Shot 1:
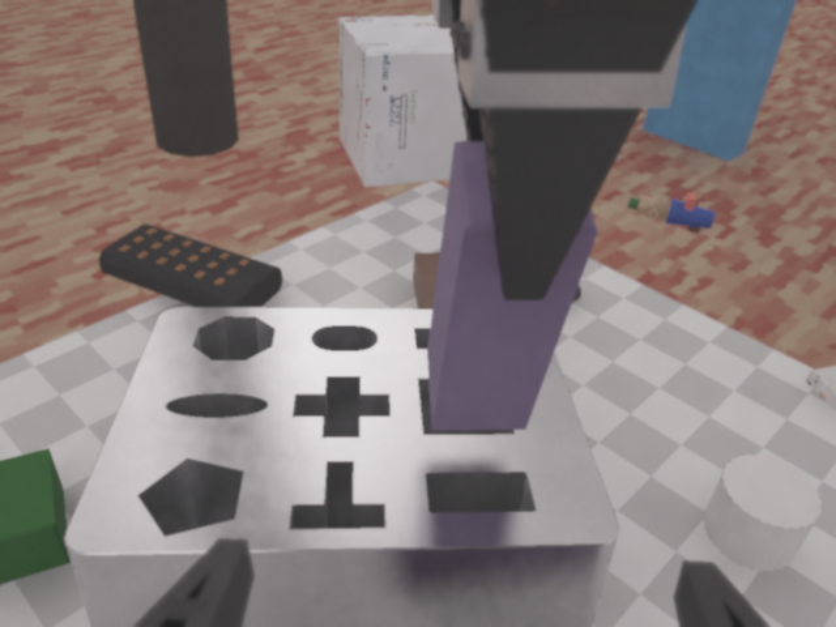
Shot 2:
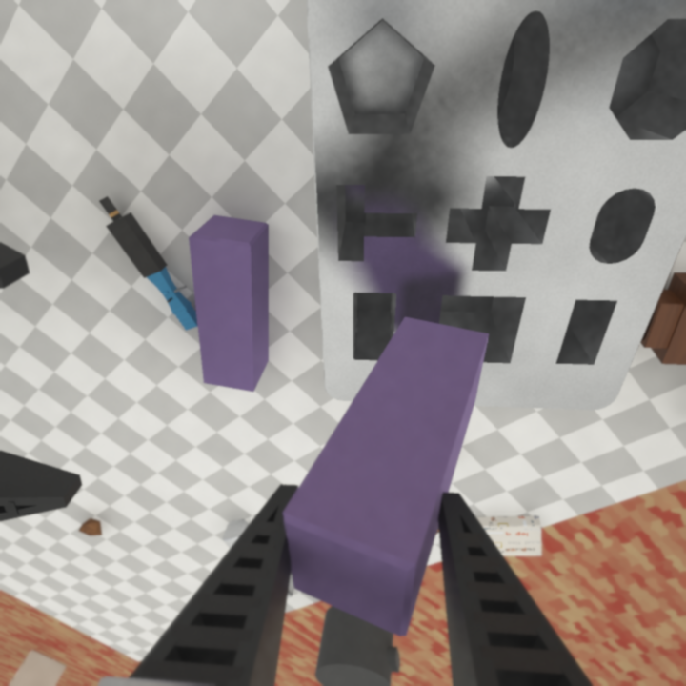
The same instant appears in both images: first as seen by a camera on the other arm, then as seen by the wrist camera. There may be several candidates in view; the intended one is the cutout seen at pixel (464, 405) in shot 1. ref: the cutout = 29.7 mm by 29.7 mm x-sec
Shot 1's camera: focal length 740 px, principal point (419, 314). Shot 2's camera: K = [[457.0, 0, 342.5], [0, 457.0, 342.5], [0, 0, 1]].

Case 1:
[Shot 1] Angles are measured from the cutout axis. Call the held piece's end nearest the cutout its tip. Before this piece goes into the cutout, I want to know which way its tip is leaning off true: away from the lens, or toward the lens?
Away from the lens
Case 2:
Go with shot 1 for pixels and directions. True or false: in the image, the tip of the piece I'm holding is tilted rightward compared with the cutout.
False
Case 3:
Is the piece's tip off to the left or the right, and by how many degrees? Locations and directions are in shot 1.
The left, 3.5°
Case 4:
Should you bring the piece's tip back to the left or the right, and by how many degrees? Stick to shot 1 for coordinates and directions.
The right, 3.5°
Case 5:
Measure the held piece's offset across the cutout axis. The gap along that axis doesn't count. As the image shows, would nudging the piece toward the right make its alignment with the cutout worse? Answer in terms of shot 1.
Yes
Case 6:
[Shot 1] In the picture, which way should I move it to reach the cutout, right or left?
left
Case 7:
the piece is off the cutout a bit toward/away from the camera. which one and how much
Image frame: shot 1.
toward, 15.2 mm
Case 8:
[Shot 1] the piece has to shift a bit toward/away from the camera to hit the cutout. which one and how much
away, 15.2 mm
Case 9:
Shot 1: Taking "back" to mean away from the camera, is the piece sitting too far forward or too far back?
too far forward
